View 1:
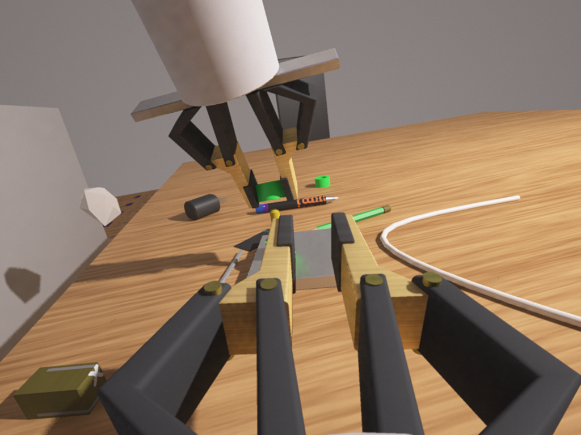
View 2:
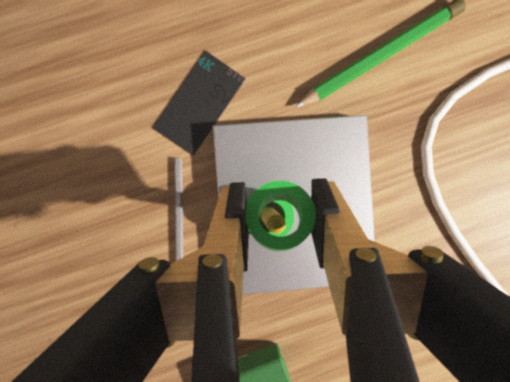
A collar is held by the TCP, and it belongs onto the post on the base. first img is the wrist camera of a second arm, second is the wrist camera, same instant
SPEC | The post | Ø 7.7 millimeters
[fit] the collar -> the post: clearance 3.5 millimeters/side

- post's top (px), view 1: (273, 209)
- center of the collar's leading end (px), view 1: (273, 199)
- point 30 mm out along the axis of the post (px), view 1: (267, 172)
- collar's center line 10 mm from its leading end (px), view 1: (270, 187)
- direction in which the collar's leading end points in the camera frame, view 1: [0.19, 0.98, 0.07]
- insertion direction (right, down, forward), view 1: [0.14, 0.93, 0.34]
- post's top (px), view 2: (276, 224)
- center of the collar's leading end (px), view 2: (279, 219)
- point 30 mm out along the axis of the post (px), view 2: (288, 238)
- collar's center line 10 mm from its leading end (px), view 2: (280, 215)
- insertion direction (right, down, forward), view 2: [-0.05, -0.04, 1.00]
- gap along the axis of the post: 7.1 mm
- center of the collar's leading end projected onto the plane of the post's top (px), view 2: (276, 217)
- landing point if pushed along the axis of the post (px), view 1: (274, 208)

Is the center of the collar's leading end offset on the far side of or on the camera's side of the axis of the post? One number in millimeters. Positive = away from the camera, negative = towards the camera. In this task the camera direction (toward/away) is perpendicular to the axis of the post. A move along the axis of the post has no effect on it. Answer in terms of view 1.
2.7

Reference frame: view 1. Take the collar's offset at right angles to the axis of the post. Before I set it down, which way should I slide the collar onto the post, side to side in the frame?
Left

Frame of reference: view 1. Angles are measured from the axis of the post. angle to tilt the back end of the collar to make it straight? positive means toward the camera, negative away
+16°

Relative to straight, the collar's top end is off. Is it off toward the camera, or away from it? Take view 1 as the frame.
away

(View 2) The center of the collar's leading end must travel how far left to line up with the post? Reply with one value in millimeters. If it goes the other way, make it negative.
0.0
